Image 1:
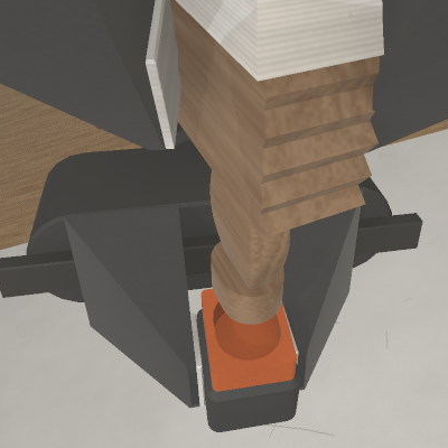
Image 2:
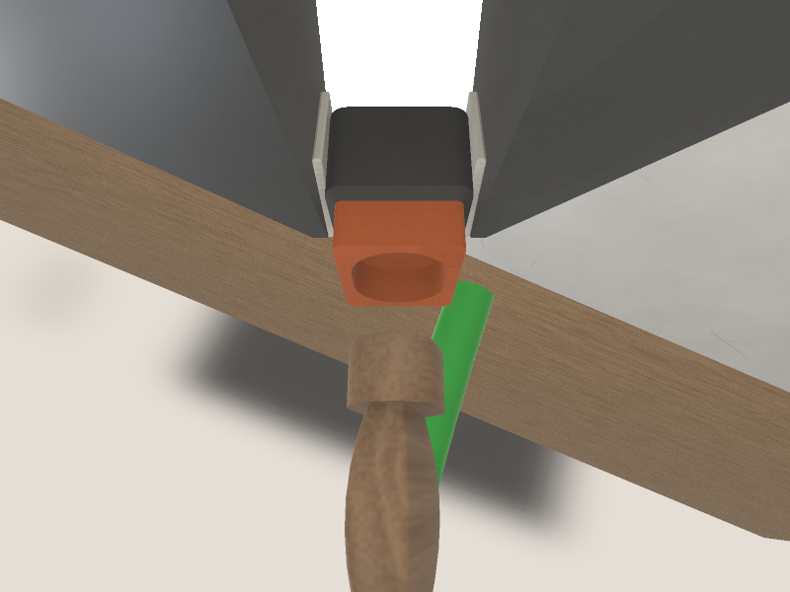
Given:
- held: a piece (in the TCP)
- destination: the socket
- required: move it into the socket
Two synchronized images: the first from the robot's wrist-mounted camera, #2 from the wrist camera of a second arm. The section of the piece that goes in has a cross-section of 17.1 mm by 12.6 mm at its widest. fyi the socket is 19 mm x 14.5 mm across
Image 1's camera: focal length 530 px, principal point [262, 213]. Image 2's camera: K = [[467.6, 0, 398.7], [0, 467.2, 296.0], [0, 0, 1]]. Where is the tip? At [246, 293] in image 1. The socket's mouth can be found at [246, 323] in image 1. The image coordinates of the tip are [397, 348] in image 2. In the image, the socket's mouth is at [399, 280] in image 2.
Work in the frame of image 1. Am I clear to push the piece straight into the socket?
Not yet. Roll the piece 16° clockwise, as seen from its tail end. Then slide it straight in.
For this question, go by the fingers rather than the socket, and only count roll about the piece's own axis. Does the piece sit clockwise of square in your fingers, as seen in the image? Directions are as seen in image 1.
No
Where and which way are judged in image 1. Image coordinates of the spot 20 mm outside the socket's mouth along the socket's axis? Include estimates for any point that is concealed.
[247, 262]
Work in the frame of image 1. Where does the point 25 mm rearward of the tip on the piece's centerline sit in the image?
[248, 203]
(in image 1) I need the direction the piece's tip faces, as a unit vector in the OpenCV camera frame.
[-0.03, 0.75, 0.66]
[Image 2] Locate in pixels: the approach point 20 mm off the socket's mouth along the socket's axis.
[399, 410]
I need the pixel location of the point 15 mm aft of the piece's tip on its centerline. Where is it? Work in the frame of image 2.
[397, 454]
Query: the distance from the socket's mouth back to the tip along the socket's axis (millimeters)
11
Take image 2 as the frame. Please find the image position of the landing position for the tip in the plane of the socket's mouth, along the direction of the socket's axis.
[397, 281]
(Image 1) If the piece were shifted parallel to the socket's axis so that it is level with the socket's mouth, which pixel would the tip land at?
[245, 325]
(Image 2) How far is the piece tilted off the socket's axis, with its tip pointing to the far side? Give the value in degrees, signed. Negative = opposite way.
0
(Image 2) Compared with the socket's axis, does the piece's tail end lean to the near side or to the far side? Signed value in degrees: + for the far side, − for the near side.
0
